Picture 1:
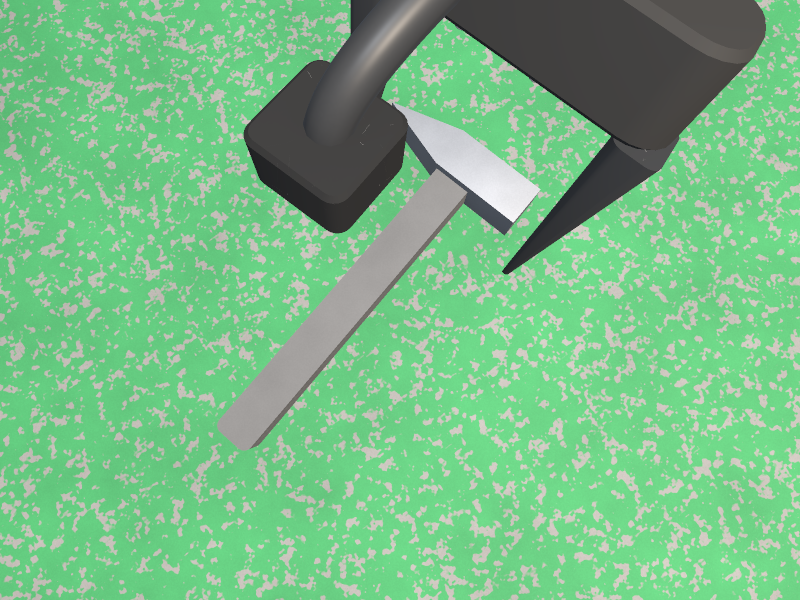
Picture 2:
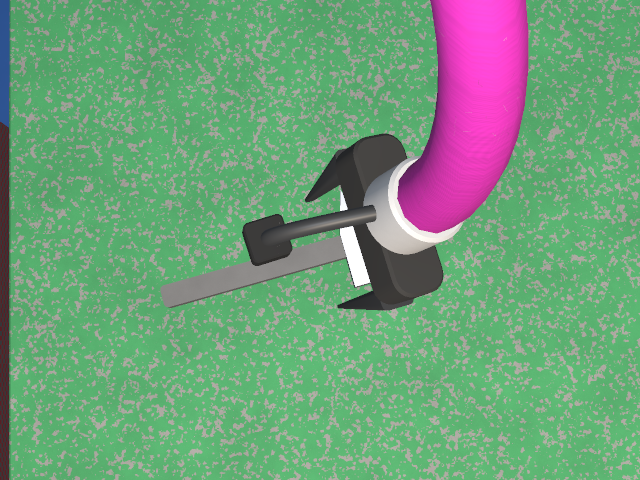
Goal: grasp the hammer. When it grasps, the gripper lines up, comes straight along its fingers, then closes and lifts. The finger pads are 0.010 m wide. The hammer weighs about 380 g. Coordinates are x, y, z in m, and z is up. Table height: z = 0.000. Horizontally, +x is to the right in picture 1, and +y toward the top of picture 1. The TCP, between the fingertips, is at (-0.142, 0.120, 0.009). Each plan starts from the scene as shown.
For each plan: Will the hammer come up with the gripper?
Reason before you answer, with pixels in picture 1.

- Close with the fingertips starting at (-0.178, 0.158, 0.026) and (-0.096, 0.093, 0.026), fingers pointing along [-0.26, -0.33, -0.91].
Open fingertips: (366, 132) and (521, 249)
Their height above the table: 0.026 m
Way in: clear.
Between the pads: nothing. They close 0.005 m to the side of it.
Answer: No

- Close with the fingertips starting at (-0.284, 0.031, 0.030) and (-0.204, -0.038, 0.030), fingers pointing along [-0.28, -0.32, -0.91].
Open fingertips: (152, 368) and (307, 511)
Their height above the table: 0.030 m
Way in: clear.
Between the pads: nothing. They close 0.011 m short of it.
Answer: No

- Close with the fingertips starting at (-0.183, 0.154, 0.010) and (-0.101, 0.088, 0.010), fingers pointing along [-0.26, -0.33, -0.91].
Open fingertips: (359, 153) and (506, 265)
Their height above the table: 0.010 m
Way in: clear.
The fingers overlap it by 0.011 m from their tips.
Width at the pads: 0.021 m
Once gripped, the pads press on it head-on.
Weight: about 380 g
Center of mass: (455, 187)
The pads can hold that.
Answer: Yes

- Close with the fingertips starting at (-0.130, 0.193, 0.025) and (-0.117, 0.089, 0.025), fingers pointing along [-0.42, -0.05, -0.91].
Open fingertips: (452, 75) and (480, 257)
Their height above the table: 0.025 m
Way in: clear.
The fingers overlap it by 0.001 m from their tips.
They meet a corner or a slope.
That's too steep for friction to hold.
Answer: No
